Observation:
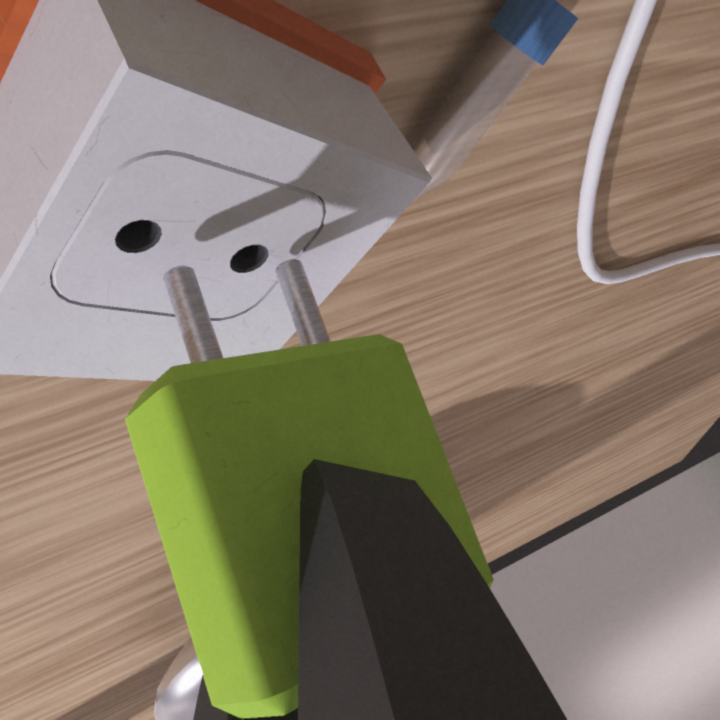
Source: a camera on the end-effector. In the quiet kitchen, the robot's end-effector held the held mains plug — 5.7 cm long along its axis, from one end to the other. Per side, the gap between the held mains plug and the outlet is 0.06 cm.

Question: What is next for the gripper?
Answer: Tilt the held mains plug's tail end 5.7° to the right and 16.0° toward the viewer, pivoting on its tip. Roll it 10.4° clockwise, as seen from its tail end. Move the held mains plug 3.8 mm to the left and 3.9 mm toward the viewer. Then guide it straight in.
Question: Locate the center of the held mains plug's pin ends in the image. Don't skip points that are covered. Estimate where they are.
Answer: [235, 267]
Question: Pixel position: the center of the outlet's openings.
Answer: [197, 248]
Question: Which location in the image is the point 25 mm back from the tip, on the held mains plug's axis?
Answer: [291, 427]
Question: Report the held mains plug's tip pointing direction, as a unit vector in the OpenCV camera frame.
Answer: [-0.34, -0.92, 0.19]
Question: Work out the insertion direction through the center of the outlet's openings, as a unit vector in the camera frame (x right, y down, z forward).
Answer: [-0.42, -0.79, 0.45]
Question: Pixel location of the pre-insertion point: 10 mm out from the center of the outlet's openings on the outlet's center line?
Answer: [221, 301]
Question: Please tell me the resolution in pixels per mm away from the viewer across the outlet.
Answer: 4.5
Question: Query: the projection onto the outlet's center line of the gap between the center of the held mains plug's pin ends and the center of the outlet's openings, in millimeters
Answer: 2.8 mm
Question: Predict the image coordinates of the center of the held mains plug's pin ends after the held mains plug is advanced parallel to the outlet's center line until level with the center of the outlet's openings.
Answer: [228, 253]
